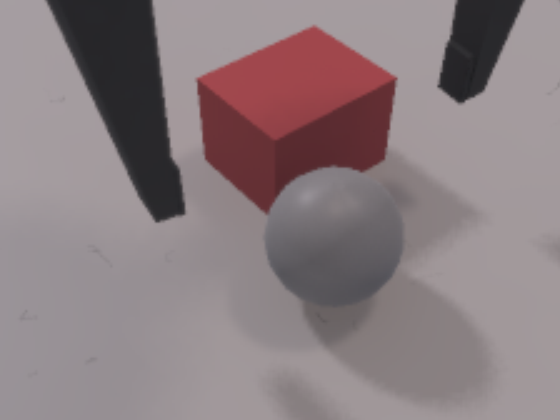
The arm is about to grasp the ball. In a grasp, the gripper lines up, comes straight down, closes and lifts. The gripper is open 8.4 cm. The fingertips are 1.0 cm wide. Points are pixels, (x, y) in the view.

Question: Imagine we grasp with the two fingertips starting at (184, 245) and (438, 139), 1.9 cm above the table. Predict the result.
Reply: A finger catches its edge, and pushes it aside.
